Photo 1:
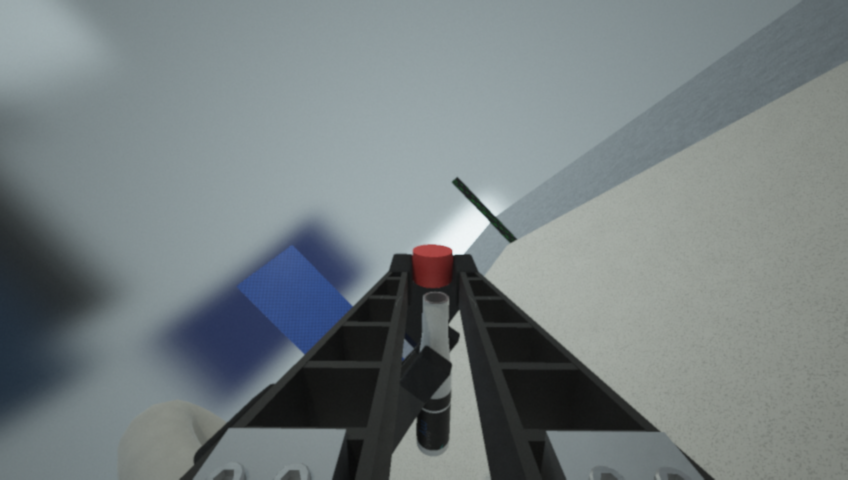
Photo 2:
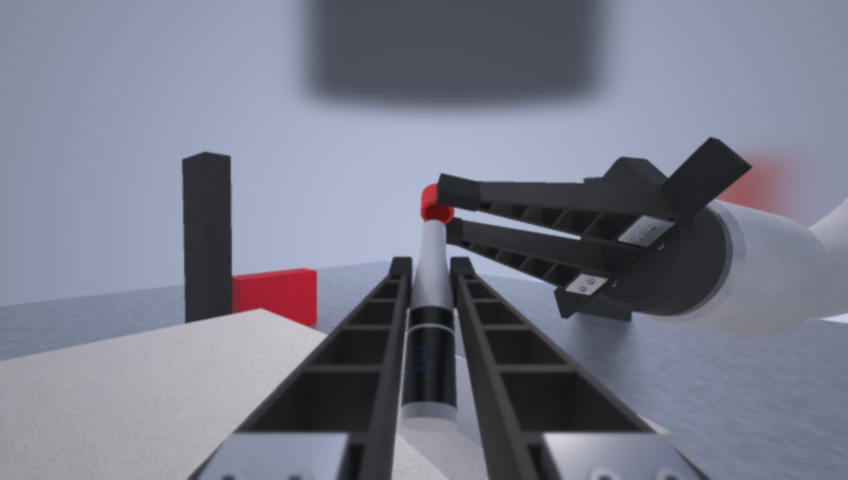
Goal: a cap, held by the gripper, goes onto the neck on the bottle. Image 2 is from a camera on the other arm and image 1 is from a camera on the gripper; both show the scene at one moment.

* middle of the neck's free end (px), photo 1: (435, 297)
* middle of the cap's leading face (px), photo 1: (432, 279)
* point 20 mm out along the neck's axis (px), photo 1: (436, 255)
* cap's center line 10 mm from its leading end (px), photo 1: (432, 257)
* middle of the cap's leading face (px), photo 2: (437, 213)
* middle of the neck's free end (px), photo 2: (433, 228)
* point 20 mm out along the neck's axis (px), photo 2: (434, 201)
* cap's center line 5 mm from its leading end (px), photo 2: (437, 207)
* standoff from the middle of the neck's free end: 9.2 mm
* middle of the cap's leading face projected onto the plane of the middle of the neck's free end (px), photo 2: (437, 226)
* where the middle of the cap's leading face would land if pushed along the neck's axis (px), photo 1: (432, 298)

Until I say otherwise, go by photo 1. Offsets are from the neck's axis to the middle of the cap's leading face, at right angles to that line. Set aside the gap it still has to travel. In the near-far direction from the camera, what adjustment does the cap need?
Move it farther from the camera.
